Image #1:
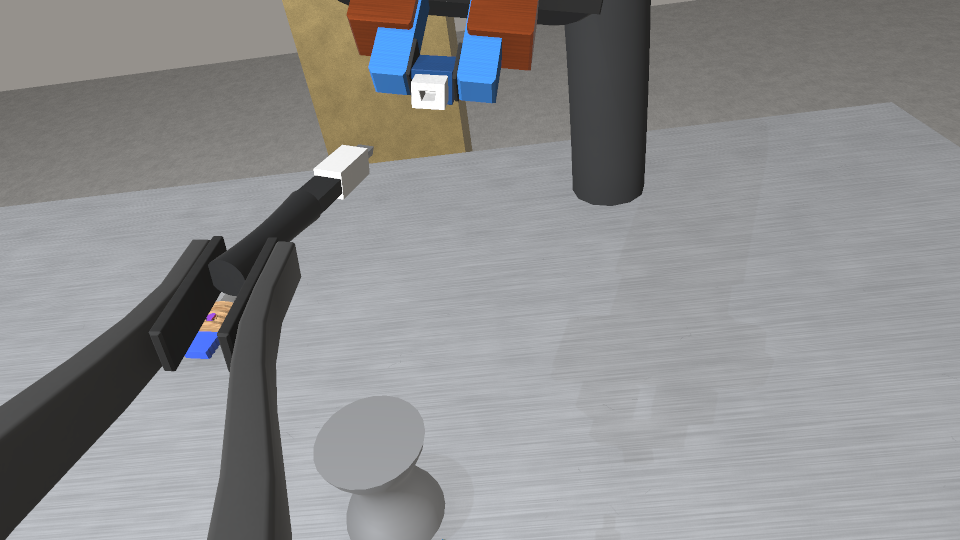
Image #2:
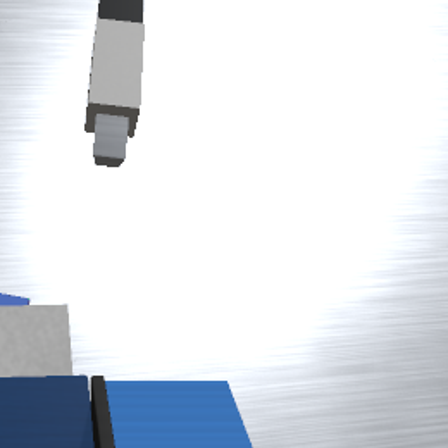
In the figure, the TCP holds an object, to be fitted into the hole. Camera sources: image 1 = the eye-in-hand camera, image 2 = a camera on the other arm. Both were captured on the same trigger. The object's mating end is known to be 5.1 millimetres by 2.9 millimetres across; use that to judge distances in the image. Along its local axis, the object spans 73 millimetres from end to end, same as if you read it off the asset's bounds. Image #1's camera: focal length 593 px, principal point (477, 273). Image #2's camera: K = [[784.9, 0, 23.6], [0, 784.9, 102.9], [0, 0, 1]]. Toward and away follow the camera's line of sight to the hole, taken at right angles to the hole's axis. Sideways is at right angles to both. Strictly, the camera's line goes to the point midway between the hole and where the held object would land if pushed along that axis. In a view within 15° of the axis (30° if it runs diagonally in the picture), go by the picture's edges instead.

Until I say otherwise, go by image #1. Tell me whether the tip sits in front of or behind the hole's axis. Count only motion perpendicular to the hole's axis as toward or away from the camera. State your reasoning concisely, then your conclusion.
Image #1: tip at (366, 149), hole at (427, 96)
Image #2: tip at (108, 162), hole at (19, 320)
Let g be the gap along the axis, d the offset away from image #1's camera, and s the offset to the right in image #1
s ≈ -9.1 mm
In image #1 it looks 22.9 mm out along the axis: 0.38 g + 0.92 d + 0.05 s = 22.9
In image #2 it looks 22.9 mm out along the axis: 0.92 g - 0.35 d - 0.18 s = 22.9
Solving: g = 28.3 mm, d = 13.7 mm
Answer: Behind
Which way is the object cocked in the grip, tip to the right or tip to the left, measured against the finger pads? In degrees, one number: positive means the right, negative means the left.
15
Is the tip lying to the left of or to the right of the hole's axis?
Left
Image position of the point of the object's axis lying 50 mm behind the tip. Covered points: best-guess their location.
(282, 226)
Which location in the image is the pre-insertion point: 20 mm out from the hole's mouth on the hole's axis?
(417, 118)
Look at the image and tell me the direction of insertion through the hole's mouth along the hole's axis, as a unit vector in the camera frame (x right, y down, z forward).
[0.10, -0.59, 0.80]
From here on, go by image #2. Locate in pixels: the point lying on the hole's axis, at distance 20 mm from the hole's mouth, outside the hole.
(14, 182)
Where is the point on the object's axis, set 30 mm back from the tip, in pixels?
(119, 18)
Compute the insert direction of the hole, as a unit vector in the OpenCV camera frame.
[0.03, 0.78, -0.62]
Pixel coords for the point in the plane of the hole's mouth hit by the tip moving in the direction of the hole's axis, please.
(129, 341)
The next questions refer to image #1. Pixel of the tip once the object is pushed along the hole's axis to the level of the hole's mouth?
(387, 115)
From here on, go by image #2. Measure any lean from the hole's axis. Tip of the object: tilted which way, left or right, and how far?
10° to the left
